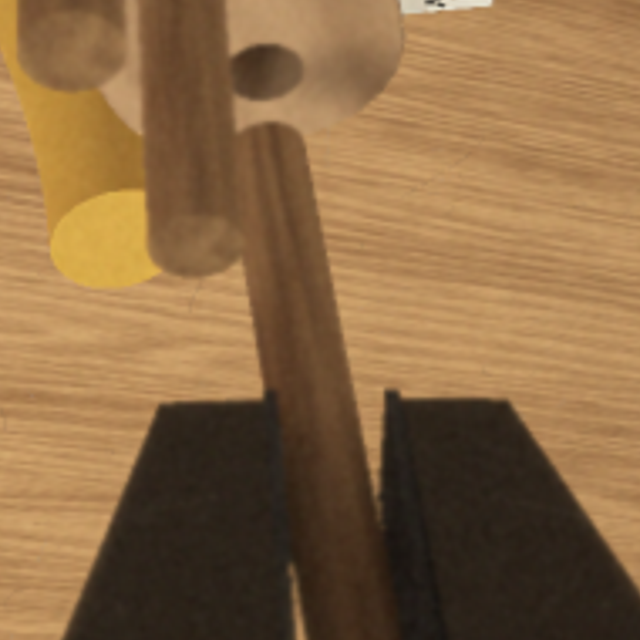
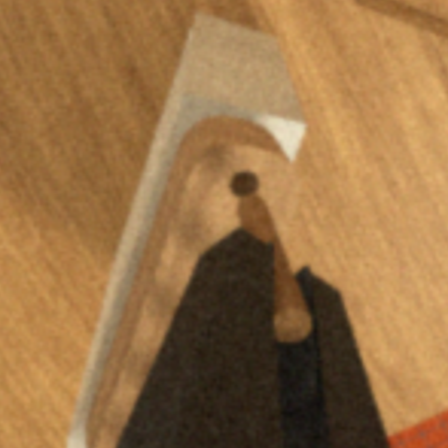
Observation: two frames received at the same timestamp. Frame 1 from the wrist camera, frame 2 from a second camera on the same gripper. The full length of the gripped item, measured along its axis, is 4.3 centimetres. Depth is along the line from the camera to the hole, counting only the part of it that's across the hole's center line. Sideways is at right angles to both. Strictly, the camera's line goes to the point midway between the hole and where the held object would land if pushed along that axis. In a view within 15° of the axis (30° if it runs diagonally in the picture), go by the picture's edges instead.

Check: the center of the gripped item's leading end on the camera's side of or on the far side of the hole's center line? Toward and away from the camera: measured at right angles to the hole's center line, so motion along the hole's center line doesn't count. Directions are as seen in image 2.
far side

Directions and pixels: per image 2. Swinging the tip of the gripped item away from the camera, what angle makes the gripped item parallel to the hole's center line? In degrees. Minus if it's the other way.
-3

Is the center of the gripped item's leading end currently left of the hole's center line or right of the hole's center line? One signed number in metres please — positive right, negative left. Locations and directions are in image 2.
-0.0006

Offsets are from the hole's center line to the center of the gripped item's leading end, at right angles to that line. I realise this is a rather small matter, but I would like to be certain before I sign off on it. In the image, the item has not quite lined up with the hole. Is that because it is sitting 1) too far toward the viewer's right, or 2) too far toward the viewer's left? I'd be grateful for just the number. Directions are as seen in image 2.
2
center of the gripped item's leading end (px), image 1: [265, 150]
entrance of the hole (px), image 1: [264, 72]
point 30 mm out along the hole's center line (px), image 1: [293, 394]
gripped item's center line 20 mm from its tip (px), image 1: [304, 367]
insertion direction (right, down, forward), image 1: [-0.01, -0.82, 0.57]
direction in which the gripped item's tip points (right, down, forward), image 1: [-0.07, -0.81, 0.58]
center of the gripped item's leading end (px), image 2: [251, 208]
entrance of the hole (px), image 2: [244, 184]
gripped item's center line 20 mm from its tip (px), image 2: [267, 255]
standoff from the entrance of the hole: 0.0088 m
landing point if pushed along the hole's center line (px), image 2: [243, 190]
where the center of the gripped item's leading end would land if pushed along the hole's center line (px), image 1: [257, 63]
